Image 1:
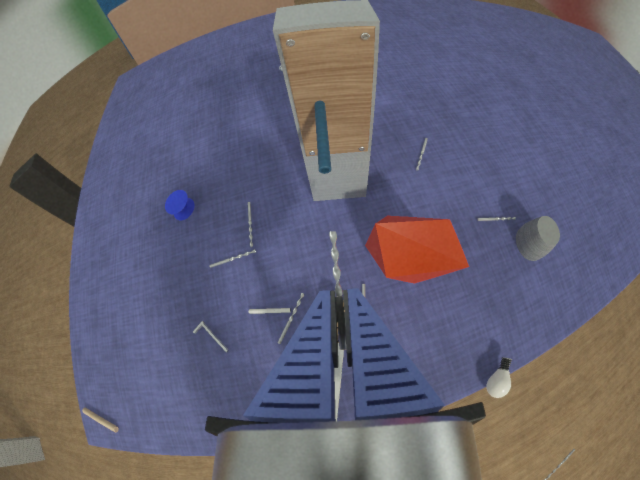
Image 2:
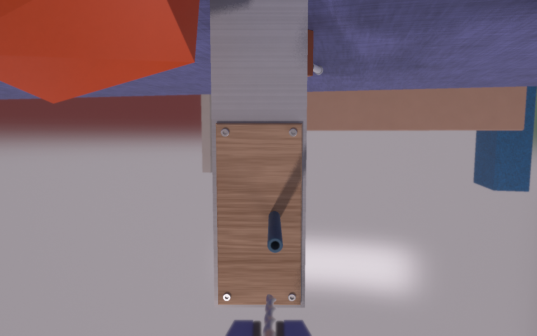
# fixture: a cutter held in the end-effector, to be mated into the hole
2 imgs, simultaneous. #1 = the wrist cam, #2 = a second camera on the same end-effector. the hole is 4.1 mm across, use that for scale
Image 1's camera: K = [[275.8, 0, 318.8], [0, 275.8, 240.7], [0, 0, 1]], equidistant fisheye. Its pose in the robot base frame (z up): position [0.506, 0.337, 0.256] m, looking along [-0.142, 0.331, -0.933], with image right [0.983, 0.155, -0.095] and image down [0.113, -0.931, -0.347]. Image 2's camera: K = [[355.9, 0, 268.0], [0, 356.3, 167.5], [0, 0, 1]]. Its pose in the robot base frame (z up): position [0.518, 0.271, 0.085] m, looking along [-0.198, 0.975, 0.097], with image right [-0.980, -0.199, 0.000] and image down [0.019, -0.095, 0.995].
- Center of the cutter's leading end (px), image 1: (332, 231)
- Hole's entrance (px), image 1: (325, 170)
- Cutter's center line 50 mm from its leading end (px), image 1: (342, 343)
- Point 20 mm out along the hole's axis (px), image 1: (327, 203)
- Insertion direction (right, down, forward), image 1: [-0.05, -0.93, 0.35]
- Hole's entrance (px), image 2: (275, 245)
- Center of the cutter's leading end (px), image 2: (271, 297)
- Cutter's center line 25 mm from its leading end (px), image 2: (269, 329)
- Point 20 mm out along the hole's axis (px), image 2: (275, 261)
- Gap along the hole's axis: 38 mm
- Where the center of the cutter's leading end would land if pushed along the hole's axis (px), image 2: (271, 258)
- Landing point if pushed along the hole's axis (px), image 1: (327, 163)

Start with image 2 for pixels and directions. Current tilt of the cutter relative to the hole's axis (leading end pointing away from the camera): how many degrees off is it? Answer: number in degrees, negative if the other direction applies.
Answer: 7.2

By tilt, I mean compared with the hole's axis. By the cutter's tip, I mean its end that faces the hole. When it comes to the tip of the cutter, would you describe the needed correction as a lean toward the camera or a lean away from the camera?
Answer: Toward

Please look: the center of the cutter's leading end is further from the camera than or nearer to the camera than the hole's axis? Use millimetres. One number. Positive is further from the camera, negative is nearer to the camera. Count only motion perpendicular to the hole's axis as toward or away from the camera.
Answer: 6

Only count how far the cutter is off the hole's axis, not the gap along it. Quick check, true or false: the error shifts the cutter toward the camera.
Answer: False
